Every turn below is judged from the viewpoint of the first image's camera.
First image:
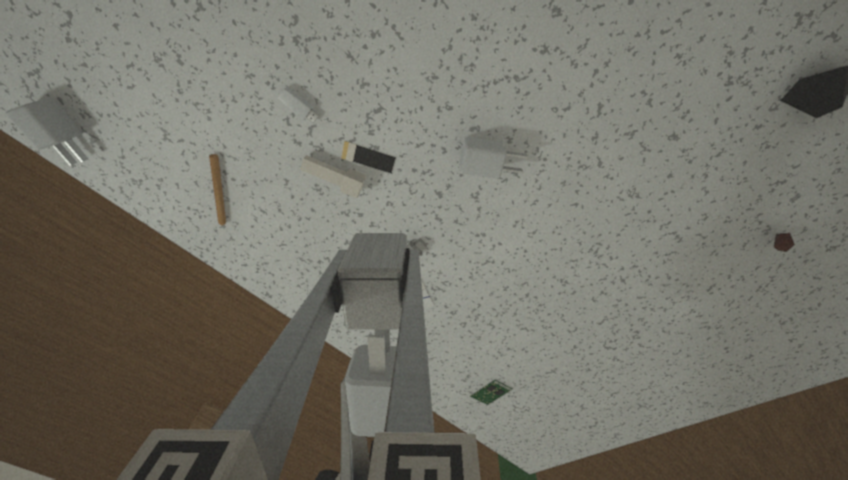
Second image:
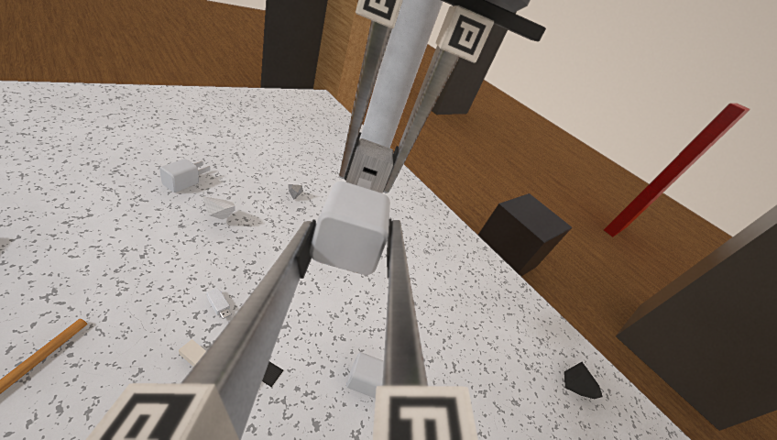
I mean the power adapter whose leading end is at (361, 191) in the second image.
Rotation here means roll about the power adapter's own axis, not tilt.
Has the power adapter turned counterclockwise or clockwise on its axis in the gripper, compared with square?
Counterclockwise

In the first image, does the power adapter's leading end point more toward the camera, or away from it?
Toward

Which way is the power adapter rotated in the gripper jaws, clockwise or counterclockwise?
Counterclockwise
